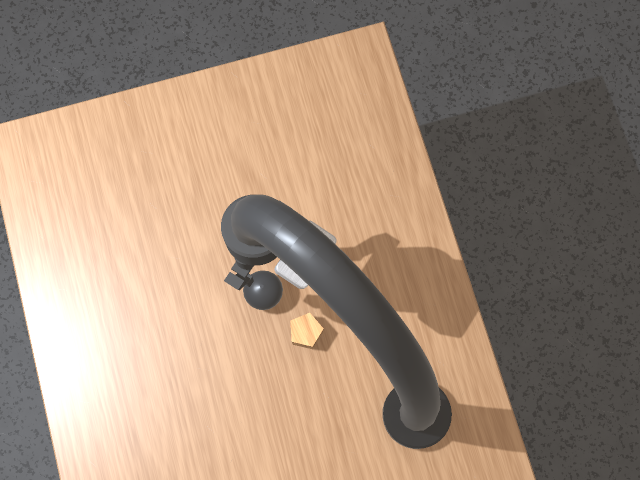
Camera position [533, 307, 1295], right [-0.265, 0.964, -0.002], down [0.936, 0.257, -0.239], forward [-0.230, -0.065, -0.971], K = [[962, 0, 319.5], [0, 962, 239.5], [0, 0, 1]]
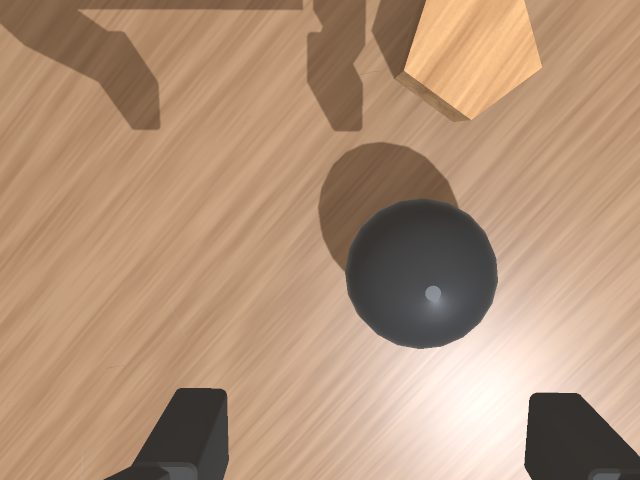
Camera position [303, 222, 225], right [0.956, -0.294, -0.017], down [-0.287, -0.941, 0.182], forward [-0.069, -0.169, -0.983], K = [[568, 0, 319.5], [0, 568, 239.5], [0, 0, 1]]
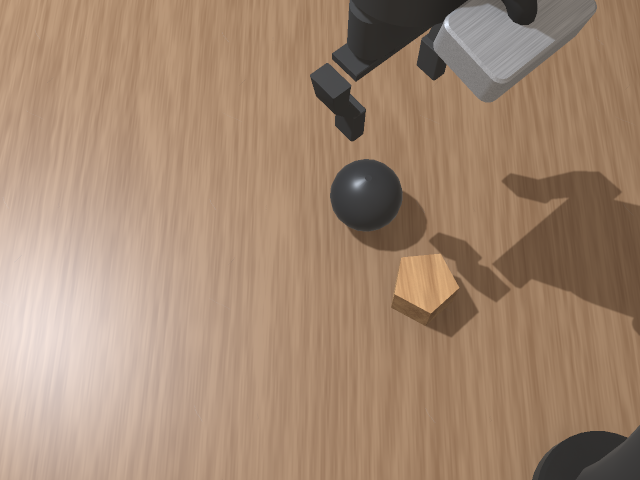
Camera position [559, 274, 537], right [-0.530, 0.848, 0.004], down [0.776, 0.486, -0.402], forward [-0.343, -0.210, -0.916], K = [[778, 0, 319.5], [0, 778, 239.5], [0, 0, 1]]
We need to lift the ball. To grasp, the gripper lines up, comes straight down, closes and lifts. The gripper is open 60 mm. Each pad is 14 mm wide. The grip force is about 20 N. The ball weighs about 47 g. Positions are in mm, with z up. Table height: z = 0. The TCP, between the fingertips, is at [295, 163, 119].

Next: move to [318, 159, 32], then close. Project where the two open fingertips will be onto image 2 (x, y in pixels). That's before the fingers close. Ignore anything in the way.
[337, 296] and [509, 298]

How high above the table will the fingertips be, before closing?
32 mm

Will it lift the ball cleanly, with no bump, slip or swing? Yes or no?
Yes

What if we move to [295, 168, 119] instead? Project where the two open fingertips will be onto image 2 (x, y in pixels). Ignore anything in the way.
[221, 408] and [521, 412]

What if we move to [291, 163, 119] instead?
[213, 434] and [509, 438]

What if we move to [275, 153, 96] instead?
[180, 438] and [424, 442]

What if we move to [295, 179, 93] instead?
[226, 316] and [474, 319]
